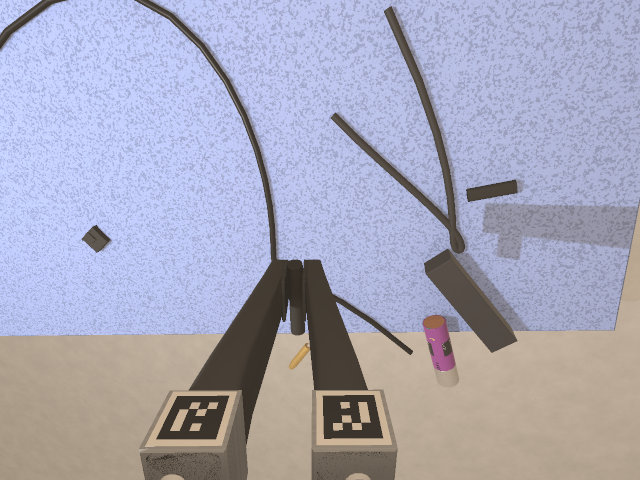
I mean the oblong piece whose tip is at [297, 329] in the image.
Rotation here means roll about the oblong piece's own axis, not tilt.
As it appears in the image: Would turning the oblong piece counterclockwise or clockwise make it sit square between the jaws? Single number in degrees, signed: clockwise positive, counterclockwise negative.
+8
